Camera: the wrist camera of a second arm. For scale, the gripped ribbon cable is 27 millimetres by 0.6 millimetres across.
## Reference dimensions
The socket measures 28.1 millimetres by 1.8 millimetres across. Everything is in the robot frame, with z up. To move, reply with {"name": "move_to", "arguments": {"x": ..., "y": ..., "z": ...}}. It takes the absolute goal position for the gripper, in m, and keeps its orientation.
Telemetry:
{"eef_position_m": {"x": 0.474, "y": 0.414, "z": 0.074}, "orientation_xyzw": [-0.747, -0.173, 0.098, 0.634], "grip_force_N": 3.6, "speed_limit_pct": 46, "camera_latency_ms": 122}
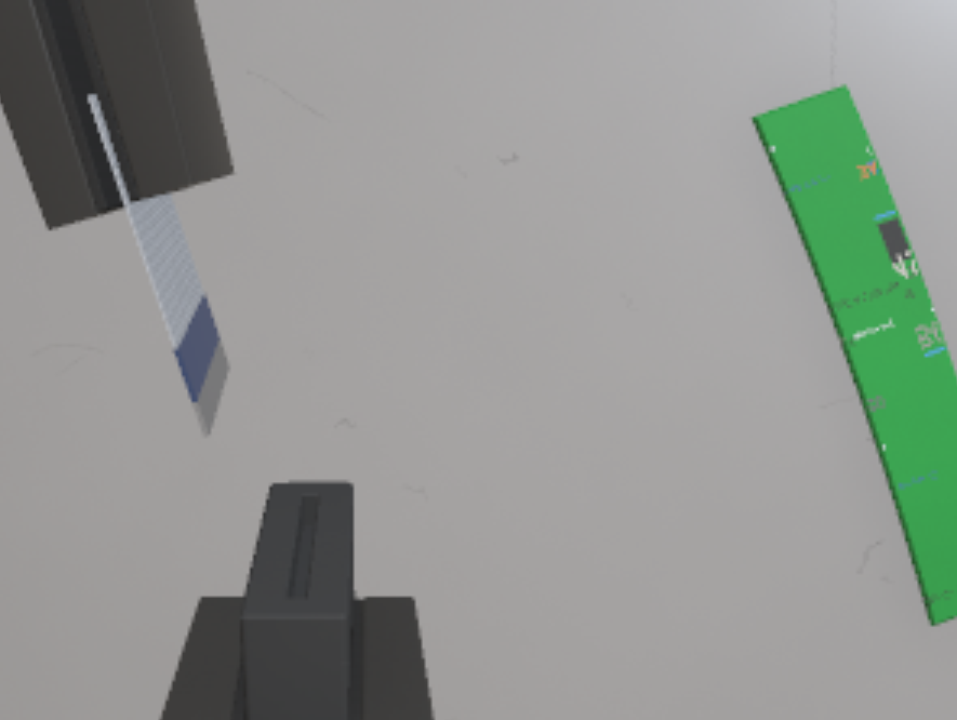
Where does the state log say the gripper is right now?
{"x": 0.474, "y": 0.414, "z": 0.074}
